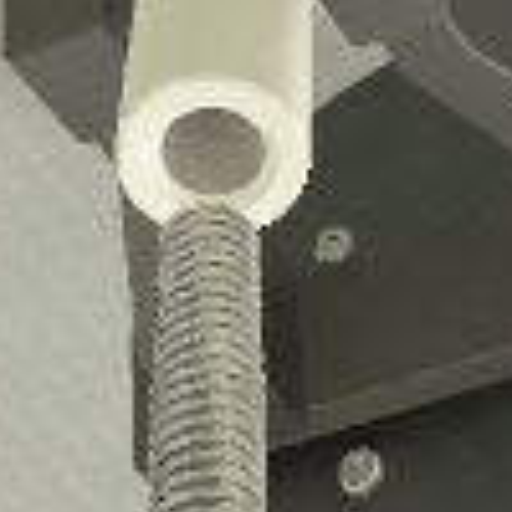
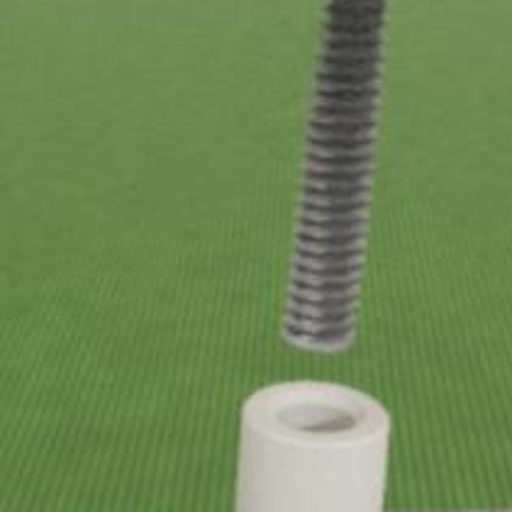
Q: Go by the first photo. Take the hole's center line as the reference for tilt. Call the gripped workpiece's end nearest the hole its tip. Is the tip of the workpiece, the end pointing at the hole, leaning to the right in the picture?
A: No

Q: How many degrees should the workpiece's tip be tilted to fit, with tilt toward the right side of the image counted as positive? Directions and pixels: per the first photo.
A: 2°

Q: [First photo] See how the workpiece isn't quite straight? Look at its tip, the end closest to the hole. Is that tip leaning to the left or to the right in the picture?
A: Left

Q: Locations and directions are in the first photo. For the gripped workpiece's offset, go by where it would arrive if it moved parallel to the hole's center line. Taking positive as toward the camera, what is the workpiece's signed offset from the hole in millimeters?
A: -1.4 mm

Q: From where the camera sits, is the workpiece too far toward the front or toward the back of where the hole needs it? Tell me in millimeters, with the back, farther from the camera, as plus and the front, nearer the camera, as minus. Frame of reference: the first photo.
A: +1.4 mm

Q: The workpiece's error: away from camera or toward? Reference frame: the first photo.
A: Away from the camera.
